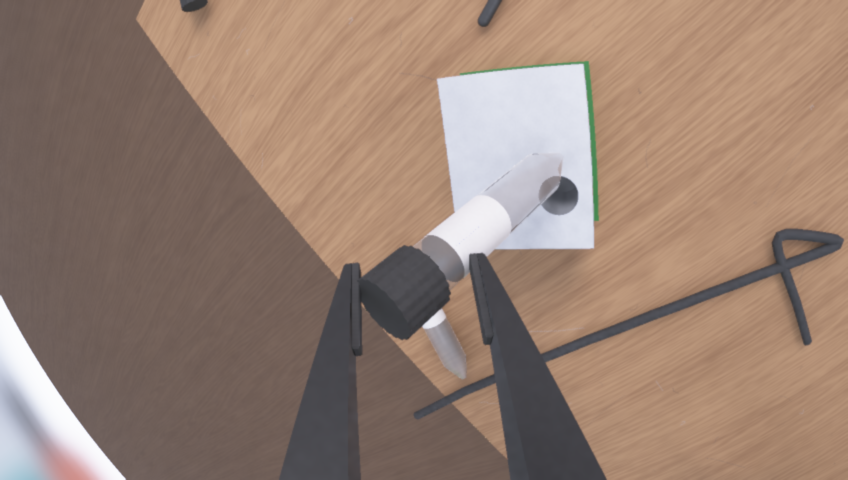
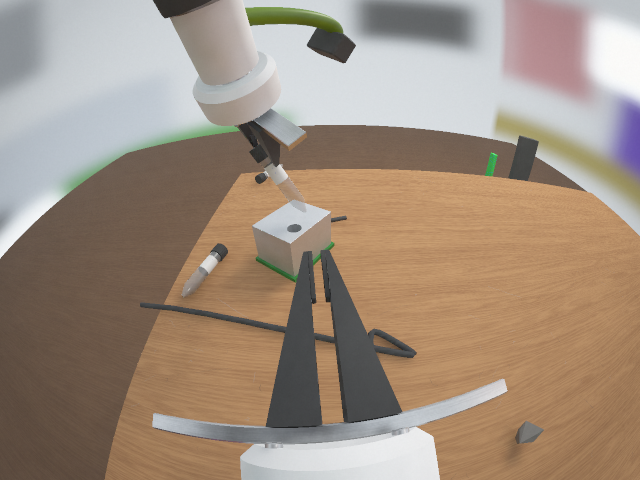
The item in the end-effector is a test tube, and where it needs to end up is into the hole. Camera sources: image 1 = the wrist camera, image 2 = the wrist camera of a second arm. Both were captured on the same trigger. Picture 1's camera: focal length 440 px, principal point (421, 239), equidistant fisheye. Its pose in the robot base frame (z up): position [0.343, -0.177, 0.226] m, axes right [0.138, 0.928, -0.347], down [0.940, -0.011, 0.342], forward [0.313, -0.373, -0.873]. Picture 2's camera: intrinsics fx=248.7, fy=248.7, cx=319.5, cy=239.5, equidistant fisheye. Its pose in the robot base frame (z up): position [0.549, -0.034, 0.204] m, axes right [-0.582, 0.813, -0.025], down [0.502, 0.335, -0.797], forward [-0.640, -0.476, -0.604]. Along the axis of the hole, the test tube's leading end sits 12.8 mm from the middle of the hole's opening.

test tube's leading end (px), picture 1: (559, 157)
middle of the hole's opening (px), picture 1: (558, 195)
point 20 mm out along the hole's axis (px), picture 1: (555, 209)
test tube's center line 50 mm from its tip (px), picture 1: (476, 229)
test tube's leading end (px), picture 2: (305, 211)
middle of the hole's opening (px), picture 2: (294, 228)
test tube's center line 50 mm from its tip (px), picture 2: (278, 175)
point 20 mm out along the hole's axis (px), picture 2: (292, 212)
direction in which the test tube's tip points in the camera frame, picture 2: [0.53, 0.71, 0.47]
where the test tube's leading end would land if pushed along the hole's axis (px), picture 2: (305, 221)
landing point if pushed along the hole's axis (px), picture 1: (560, 151)
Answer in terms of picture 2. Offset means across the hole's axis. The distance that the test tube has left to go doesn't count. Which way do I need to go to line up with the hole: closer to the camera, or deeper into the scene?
Closer to the camera.
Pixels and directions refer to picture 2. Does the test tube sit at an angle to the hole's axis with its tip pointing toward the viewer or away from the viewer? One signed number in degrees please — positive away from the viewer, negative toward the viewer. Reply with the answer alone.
-7
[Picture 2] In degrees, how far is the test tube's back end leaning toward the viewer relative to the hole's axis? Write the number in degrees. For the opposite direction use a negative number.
-7
